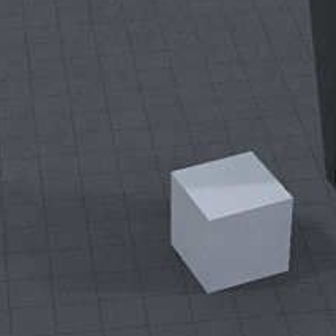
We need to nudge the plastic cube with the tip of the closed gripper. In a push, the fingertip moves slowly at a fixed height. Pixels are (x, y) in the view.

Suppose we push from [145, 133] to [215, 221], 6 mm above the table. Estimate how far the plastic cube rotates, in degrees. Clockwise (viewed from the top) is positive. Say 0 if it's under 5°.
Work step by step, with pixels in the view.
In the view, it goes mostly down.
The center of mass is at [229, 221]. Projected to the push's height, it's at [229, 238].
The push's line passes through the center of mass.
Pushing down, through the center of mass, slides it with almost no turn.
Answer: 0
